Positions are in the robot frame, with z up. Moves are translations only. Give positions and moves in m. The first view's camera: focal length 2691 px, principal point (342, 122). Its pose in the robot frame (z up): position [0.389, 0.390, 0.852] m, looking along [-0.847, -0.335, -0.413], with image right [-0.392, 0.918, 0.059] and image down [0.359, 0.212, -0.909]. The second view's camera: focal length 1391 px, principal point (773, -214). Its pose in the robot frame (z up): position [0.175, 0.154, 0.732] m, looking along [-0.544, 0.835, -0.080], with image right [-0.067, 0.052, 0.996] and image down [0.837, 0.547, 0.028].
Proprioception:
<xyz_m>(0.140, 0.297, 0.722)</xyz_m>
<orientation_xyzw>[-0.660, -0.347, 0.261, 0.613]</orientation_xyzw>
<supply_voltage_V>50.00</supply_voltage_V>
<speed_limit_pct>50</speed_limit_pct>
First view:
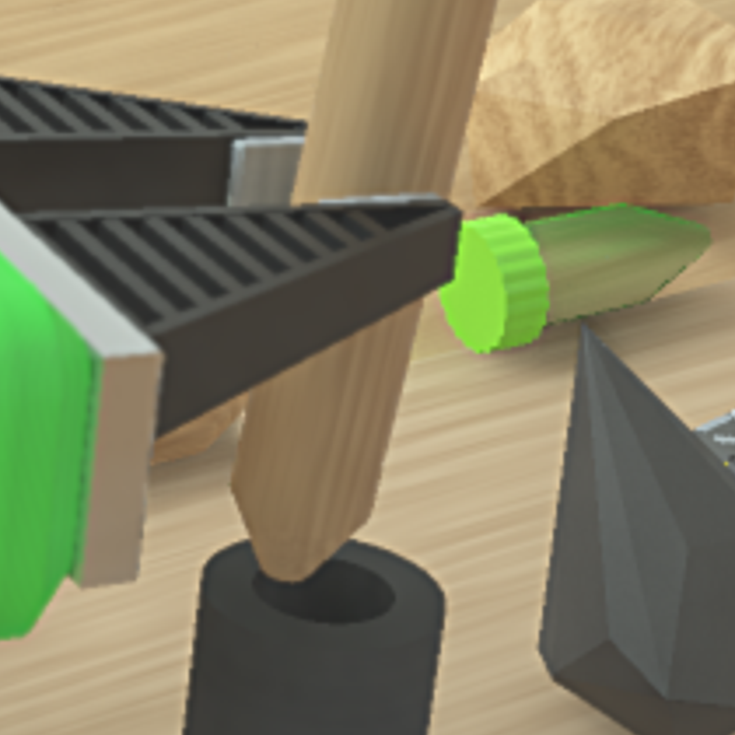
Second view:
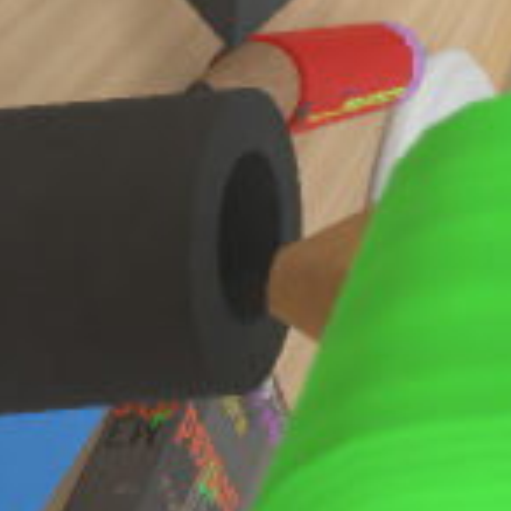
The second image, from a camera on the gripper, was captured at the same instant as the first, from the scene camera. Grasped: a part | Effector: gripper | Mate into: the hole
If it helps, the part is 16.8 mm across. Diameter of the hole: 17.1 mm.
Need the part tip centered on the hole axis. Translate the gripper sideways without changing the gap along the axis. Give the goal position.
(0.134, 0.300, 0.721)
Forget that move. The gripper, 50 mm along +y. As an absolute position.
(0.140, 0.347, 0.722)
